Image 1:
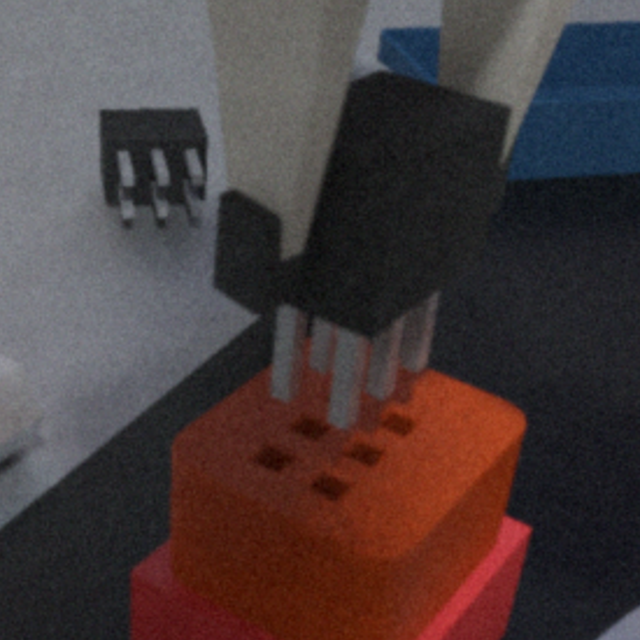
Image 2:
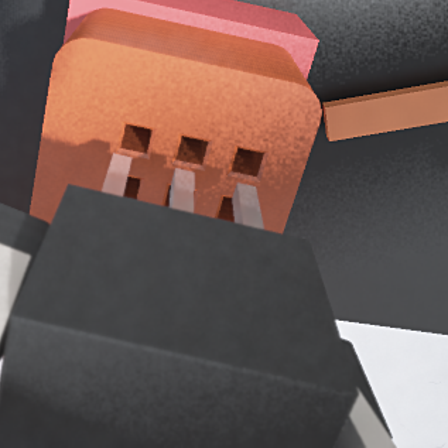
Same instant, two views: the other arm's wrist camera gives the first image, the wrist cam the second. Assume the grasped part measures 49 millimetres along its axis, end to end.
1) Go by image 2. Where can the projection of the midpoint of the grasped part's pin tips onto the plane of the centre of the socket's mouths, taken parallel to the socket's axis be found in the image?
(176, 175)
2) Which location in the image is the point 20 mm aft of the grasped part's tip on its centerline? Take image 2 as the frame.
(170, 271)
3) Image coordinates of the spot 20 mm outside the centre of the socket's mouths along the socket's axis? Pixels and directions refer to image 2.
(185, 231)
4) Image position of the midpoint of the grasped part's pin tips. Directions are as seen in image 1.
(350, 379)
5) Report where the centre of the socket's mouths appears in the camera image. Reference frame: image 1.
(337, 438)
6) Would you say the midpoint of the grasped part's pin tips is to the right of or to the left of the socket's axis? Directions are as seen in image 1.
Right
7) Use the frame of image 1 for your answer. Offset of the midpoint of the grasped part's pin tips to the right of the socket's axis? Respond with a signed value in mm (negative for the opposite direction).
1.0
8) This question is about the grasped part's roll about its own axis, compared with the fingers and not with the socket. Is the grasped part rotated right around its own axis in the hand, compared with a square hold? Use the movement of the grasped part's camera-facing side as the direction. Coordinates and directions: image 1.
Yes
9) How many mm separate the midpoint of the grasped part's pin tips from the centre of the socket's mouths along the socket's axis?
12.0 mm
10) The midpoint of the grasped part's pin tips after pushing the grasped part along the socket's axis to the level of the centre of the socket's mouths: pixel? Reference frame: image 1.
(343, 433)
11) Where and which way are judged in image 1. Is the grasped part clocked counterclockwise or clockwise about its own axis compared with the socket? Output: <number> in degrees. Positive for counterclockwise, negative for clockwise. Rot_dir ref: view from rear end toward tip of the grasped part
-1
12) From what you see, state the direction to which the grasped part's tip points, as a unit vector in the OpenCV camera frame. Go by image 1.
[-0.06, 0.83, 0.56]
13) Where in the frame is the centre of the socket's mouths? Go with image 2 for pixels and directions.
(185, 176)
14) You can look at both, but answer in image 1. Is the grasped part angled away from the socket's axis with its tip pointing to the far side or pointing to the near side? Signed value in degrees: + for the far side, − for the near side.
-1
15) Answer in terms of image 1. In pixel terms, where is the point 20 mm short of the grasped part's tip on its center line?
(364, 281)
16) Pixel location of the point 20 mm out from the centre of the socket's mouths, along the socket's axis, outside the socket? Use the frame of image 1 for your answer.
(349, 346)
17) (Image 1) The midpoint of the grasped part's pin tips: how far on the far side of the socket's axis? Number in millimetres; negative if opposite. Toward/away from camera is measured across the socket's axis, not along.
1.9
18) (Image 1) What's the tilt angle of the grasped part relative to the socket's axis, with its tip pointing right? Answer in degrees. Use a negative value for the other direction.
0
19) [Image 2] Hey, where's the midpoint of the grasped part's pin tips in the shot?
(175, 205)
